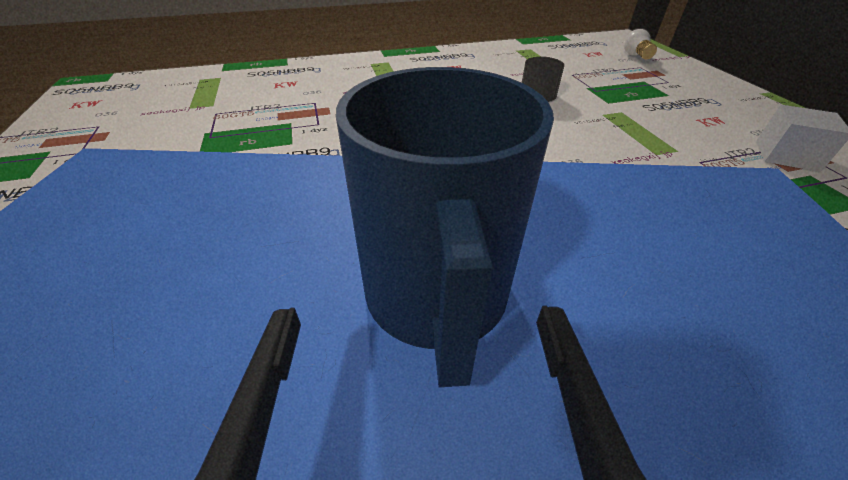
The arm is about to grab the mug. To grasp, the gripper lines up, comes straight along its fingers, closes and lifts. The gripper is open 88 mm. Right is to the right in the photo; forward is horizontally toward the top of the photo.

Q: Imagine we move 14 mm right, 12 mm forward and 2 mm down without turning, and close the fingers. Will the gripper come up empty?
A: No

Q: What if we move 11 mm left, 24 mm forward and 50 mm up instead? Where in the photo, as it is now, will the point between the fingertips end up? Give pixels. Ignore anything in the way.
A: [386, 161]

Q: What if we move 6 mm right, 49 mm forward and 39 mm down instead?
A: [432, 281]

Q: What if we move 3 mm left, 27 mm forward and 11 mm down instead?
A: [411, 279]

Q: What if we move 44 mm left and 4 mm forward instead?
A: [302, 304]

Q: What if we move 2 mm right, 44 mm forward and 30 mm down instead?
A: [423, 277]

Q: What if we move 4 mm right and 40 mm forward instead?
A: [429, 240]
